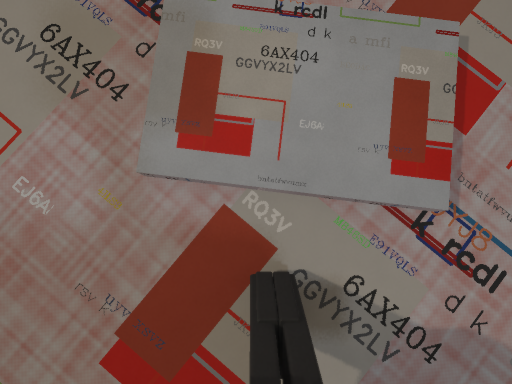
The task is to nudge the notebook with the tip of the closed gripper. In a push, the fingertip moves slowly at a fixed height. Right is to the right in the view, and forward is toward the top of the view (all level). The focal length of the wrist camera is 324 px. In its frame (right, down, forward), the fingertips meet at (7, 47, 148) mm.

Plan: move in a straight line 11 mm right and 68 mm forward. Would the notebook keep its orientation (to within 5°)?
Yes

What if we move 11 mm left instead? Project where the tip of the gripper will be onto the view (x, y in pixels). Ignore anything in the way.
(247, 296)

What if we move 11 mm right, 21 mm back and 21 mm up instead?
(304, 364)
